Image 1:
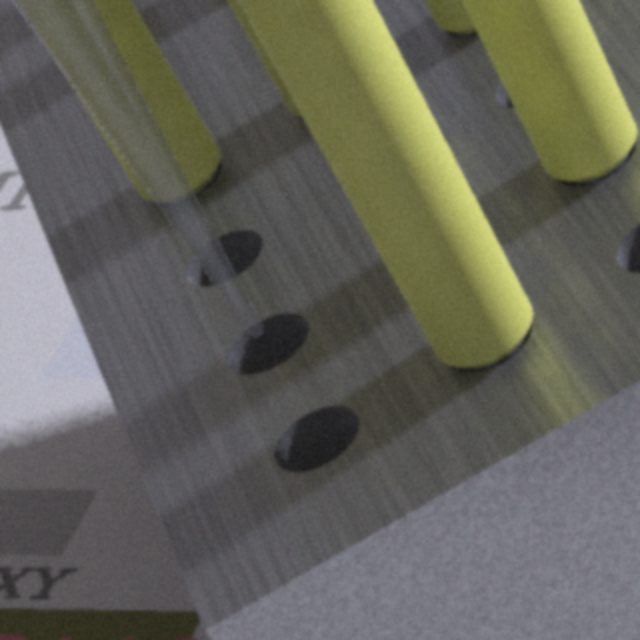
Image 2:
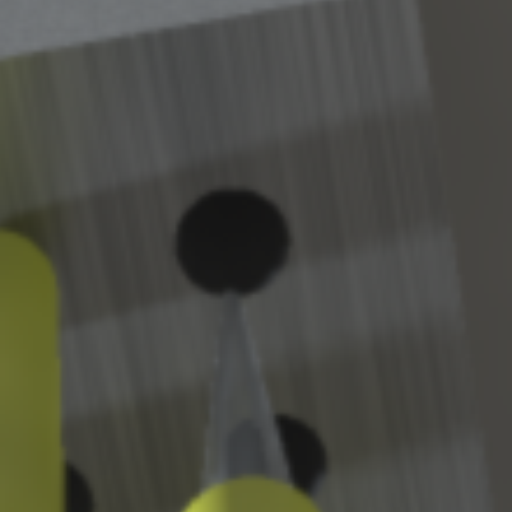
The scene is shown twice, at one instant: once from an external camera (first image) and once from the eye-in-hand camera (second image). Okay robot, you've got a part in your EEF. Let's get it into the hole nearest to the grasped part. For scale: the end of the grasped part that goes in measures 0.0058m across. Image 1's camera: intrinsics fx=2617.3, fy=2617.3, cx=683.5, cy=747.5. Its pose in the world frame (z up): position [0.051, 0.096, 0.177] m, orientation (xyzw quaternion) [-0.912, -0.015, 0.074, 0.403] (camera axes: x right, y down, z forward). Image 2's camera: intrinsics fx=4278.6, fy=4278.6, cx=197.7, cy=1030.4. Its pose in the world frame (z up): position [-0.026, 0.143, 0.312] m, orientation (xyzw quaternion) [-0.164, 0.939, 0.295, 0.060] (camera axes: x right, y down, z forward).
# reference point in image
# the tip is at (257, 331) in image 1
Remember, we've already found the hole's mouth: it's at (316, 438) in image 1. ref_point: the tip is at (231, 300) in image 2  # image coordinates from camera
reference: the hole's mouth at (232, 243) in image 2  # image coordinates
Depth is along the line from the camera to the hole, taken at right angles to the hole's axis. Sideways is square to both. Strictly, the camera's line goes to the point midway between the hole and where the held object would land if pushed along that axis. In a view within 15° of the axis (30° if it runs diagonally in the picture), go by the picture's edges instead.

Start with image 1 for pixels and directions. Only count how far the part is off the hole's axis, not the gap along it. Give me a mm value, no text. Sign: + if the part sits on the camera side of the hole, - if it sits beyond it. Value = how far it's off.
0.6

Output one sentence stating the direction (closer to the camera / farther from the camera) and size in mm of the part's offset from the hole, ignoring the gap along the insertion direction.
The part is 0.6 mm closer to the camera.
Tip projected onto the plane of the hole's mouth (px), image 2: (223, 235)
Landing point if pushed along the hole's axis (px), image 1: (324, 439)
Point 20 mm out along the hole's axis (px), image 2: (247, 361)
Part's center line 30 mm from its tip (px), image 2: (244, 464)

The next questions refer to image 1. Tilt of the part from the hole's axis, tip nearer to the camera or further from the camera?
Further

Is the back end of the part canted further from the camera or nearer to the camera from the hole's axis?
Nearer

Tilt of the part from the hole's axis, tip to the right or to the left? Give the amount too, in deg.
0 degrees
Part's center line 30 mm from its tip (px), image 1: (59, 9)
